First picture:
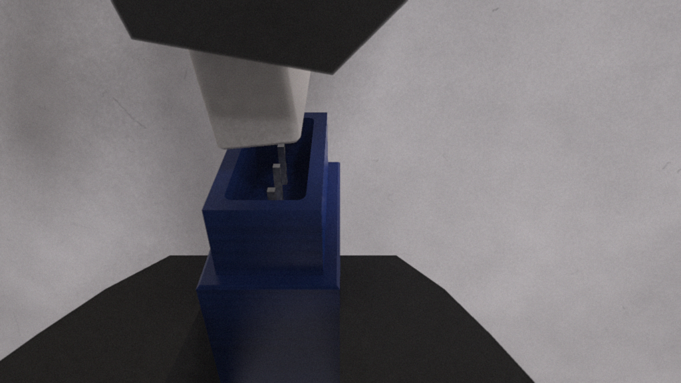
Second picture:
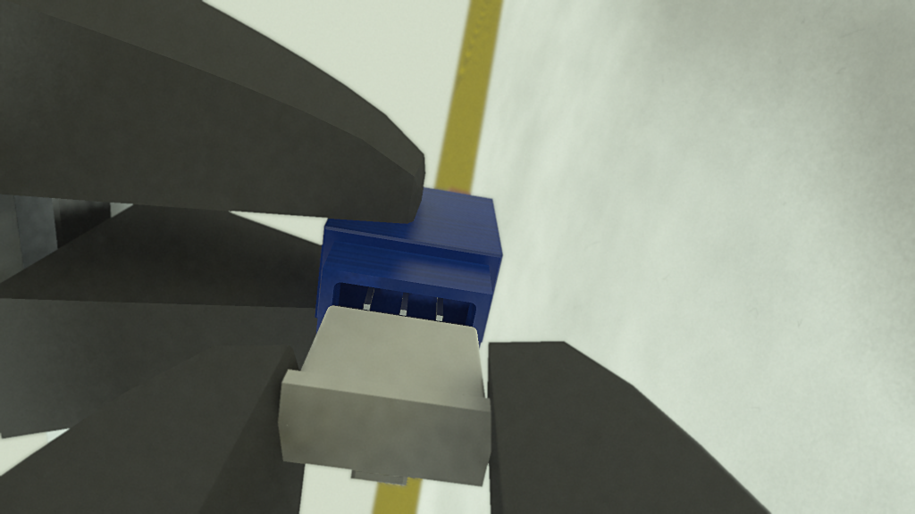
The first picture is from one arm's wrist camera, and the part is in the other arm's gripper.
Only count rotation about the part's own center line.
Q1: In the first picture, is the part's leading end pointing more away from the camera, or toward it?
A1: Away

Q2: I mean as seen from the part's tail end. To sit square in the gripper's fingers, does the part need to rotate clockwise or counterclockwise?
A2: Counterclockwise

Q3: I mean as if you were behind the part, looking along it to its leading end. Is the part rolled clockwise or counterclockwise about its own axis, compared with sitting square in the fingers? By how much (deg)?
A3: Clockwise, 11.4°
